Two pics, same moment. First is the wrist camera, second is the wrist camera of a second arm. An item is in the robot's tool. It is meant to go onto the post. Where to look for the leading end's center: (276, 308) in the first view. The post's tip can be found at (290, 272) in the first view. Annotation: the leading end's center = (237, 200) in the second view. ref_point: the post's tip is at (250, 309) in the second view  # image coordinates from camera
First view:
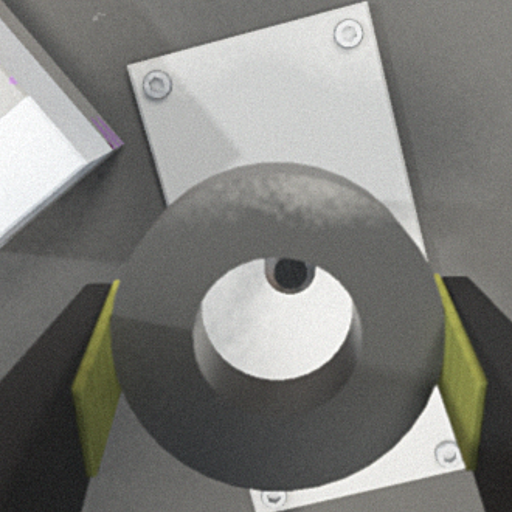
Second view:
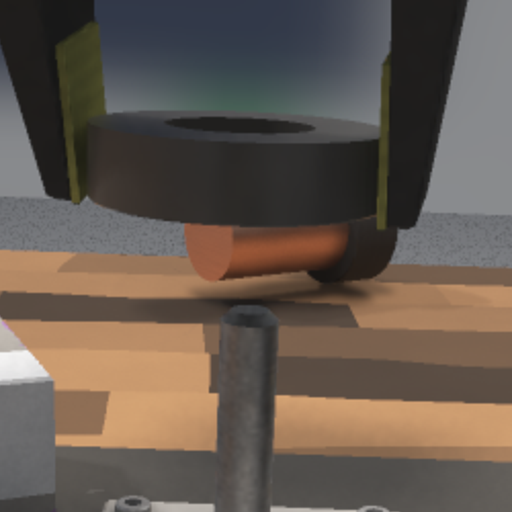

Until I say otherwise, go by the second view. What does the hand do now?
It's lined up and straight, so push it straight on.
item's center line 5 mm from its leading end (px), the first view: (277, 323)
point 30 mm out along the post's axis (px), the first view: (298, 359)
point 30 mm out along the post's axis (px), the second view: (259, 78)
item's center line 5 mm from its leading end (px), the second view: (239, 161)
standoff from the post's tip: 14.5 mm
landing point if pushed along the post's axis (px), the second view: (234, 308)
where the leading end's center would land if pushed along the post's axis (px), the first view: (275, 274)
